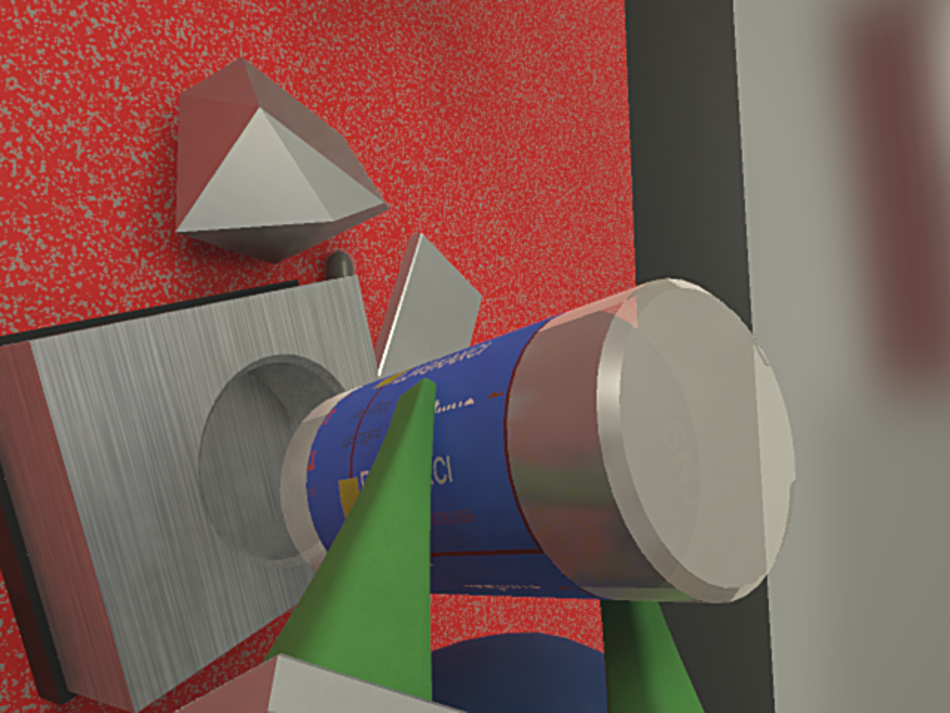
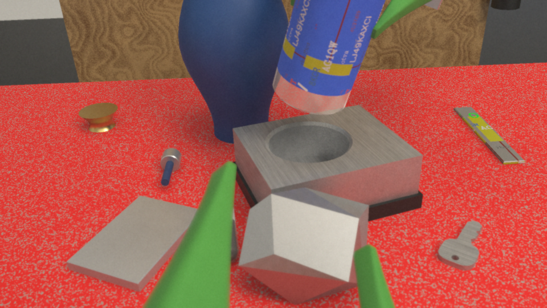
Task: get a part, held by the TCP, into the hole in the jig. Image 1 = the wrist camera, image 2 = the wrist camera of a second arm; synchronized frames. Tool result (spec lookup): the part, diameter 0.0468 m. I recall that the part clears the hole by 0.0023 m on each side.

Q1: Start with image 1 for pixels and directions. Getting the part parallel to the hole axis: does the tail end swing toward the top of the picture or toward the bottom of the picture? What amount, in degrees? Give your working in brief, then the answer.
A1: Leading end at (368, 488)
50 mm back along its center line: (508, 465)
If it were straight, that would be at (553, 493)
The difference has a component of 27.8 px toward the top of the picture
At about 5.22 px/mm, that's 27.8 / 5.22 = 5.3 mm
Its tail end leans asin(5.3 / 50) = 6° that way, so its leading end points toward the bottom of the picture
So: down, 6 degrees
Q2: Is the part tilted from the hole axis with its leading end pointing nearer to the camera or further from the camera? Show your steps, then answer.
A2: If it were straight, the part would be seen about 47° from end-on
It's seen about 32° from end-on
Its tail end leans 47 - 32 = 15° nearer to the camera, so its leading end points further from the camera
So: further
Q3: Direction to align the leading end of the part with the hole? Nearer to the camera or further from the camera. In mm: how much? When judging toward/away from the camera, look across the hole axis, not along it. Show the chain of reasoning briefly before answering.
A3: Image 1: leading end at (368, 488), hole at (290, 459)
Image 2: leading end at (308, 95), hole at (308, 140)
Let g be the gap along the axis, d the offset away from image 1's camera, and s the offset downward in image 1
s ≈ 6.9 mm
In image 1 it looks 18.2 mm out along the axis: 0.66 g + 0.75 d - 0.02 s = 18.2
In image 2 it looks 27.9 mm out along the axis: 0.88 g - 0.01 d + 0.47 s = 27.9
Solving: g = 28.0 mm, d = -0.2 mm
So: further, 0.2 mm
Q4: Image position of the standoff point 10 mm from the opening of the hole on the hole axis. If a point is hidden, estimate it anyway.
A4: (317, 459)
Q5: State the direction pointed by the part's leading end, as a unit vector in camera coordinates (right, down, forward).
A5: [-0.63, 0.22, 0.74]
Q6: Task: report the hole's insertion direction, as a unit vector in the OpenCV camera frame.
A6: [-0.82, 0.08, 0.56]
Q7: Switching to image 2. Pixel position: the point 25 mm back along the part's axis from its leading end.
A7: (320, 59)
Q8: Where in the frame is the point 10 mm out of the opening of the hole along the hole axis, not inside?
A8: (308, 126)
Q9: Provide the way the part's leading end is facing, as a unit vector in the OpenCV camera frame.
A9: [-0.23, 0.78, 0.58]
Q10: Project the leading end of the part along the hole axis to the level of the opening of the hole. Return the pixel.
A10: (308, 135)
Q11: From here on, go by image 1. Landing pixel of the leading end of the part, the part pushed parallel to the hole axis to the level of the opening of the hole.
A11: (288, 486)
